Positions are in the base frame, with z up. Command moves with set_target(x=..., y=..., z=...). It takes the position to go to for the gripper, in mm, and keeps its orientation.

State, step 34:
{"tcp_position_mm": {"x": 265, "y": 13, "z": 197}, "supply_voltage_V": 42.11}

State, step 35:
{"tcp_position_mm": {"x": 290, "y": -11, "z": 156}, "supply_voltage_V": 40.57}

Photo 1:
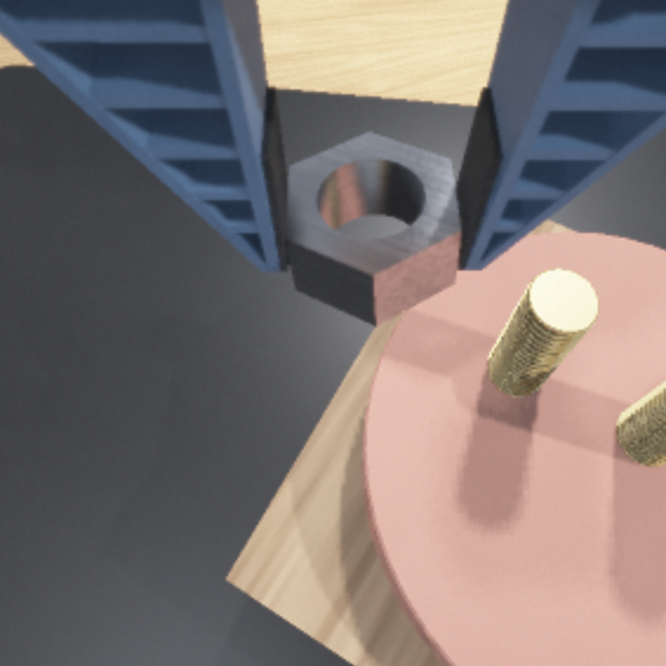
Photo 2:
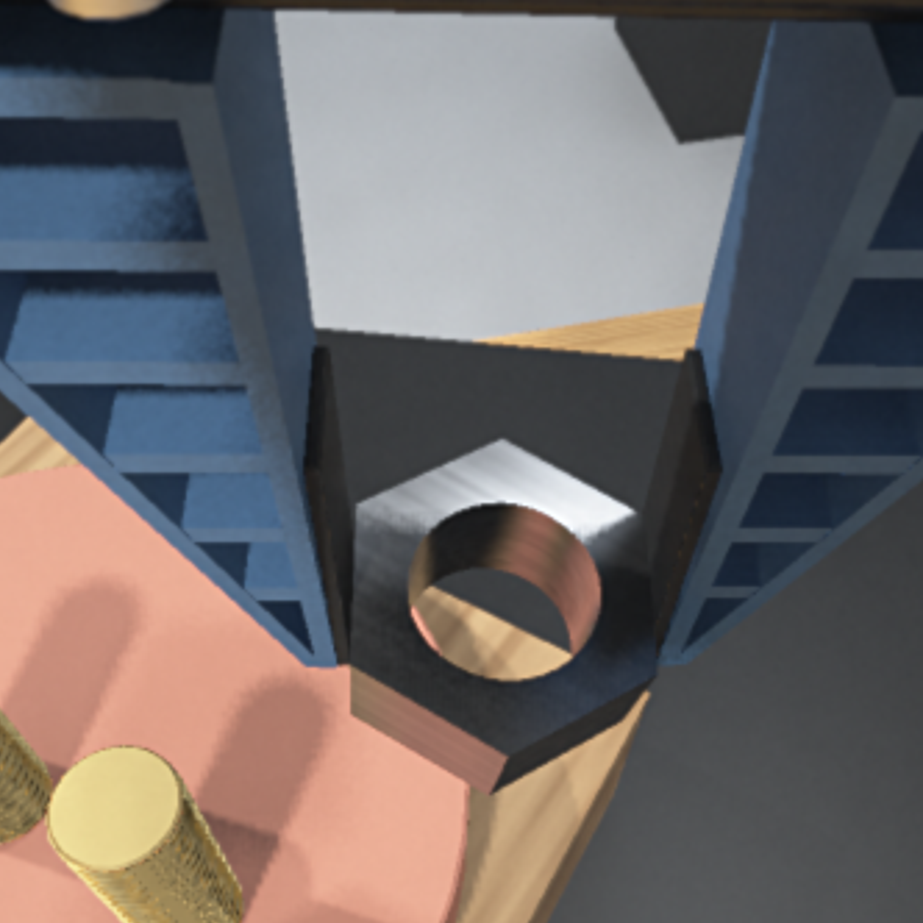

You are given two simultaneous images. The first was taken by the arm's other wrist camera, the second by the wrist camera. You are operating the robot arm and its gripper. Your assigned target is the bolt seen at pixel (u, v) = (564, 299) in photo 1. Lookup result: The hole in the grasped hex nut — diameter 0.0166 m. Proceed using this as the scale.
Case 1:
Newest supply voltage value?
40.57 V
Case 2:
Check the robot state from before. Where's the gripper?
{"x": 290, "y": -11, "z": 156}
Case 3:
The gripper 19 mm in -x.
set_target(x=271, y=-11, z=156)
